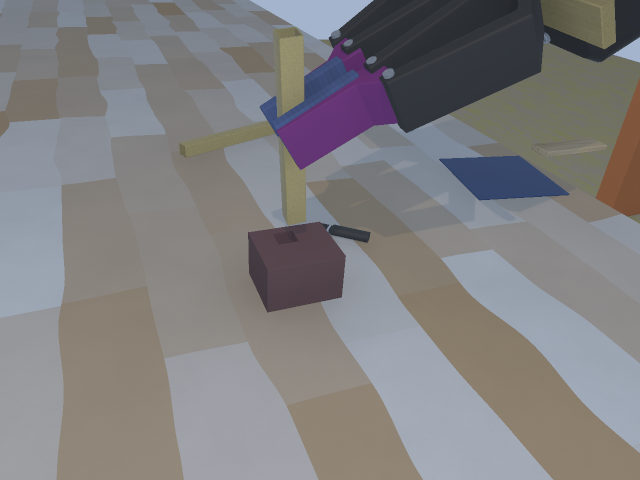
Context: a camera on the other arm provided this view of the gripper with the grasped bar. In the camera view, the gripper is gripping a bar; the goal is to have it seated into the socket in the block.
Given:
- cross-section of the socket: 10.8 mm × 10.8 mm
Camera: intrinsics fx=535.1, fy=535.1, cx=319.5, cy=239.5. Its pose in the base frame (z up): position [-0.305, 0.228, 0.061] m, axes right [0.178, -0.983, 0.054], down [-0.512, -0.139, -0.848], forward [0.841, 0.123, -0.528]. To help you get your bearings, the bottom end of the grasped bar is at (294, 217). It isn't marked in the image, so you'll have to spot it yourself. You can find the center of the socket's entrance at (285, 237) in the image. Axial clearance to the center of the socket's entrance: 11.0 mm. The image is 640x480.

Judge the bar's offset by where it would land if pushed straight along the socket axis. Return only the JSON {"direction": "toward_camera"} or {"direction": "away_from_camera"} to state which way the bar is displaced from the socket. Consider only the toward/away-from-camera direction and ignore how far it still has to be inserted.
{"direction": "away_from_camera"}
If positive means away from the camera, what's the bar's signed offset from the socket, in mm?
+1.8 mm
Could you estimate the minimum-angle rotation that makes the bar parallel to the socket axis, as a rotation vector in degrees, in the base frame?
[1, 11, 0]
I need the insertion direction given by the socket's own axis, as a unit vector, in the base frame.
[0.00, 0.00, -1.00]
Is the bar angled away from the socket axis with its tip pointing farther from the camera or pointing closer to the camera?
farther
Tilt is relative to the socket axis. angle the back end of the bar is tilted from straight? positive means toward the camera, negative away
+10°
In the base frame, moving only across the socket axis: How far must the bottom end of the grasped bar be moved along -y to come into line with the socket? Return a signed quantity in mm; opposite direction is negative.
-3.7
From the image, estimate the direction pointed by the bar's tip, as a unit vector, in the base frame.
[0.18, -0.01, -0.98]
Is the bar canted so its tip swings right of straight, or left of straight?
Right
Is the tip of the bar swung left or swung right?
It's swung right.
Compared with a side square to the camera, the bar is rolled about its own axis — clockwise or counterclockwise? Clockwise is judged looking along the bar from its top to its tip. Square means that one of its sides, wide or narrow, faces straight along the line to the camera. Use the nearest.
counterclockwise
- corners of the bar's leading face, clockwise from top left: (282, 213), (300, 209), (306, 221), (287, 225)
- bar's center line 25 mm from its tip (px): (292, 177)
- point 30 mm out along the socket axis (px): (286, 185)
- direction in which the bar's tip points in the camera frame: [-0.01, 0.74, 0.67]
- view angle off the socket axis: 58°
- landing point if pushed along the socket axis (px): (293, 235)
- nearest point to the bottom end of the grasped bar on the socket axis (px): (286, 219)
